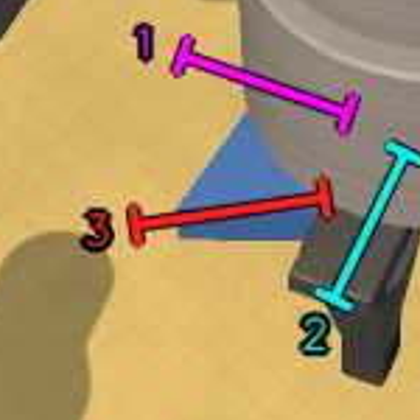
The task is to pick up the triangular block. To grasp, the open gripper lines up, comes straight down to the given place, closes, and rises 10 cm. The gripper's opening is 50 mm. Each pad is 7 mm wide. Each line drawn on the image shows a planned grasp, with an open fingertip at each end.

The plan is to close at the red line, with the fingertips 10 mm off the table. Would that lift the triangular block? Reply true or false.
true
